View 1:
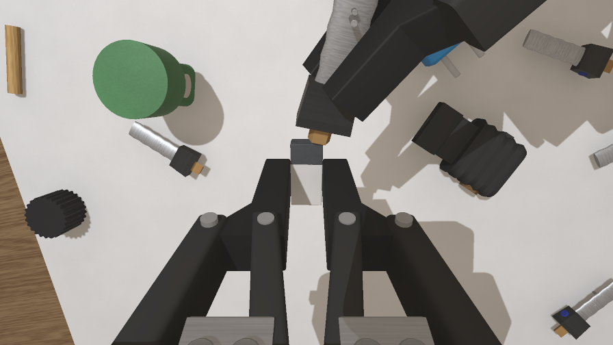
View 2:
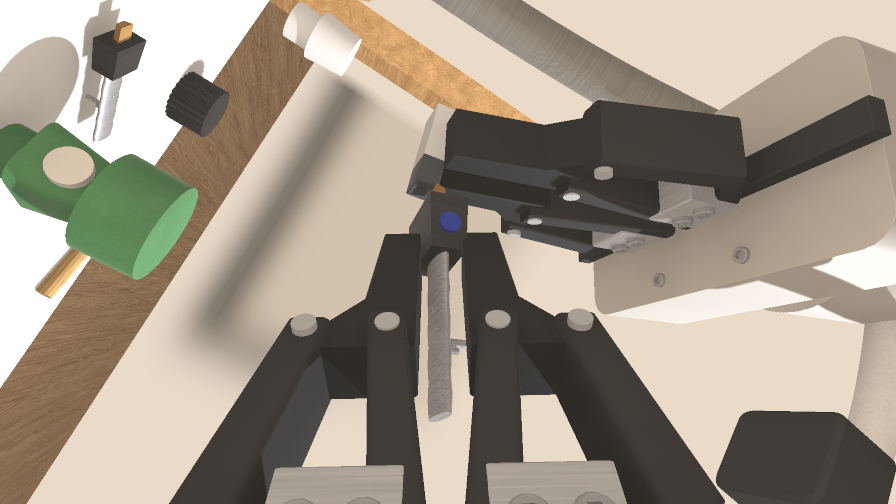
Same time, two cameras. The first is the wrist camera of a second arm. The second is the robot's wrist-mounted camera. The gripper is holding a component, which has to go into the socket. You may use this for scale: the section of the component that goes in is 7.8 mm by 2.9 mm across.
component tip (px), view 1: (318, 142)
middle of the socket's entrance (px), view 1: (306, 141)
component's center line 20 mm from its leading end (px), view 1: (332, 87)
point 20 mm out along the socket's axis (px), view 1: (307, 83)
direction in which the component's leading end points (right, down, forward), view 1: [-0.21, 0.81, 0.55]
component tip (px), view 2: (436, 192)
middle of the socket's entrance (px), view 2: (421, 190)
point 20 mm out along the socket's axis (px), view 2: (403, 258)
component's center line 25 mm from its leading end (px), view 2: (438, 277)
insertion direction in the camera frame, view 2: [0.22, -0.91, 0.34]
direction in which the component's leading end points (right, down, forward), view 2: [-0.02, -0.88, 0.47]
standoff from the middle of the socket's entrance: 1 mm
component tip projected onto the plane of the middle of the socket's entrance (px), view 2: (437, 189)
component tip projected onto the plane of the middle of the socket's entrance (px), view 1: (318, 144)
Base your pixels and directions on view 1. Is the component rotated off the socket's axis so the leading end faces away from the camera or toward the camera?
away
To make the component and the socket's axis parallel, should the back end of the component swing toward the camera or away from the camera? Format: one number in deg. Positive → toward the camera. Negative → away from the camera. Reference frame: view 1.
-10.5
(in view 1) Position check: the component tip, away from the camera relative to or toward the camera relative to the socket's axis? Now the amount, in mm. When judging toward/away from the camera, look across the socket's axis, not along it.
toward, 3 mm
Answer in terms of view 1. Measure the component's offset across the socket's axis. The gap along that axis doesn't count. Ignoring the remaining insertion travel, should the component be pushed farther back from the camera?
Yes.
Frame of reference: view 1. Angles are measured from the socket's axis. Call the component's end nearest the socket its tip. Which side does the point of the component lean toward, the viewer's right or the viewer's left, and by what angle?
The viewer's left, 12.0°
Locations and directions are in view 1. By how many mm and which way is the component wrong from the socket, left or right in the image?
4 mm right
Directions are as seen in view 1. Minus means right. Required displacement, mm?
4 mm
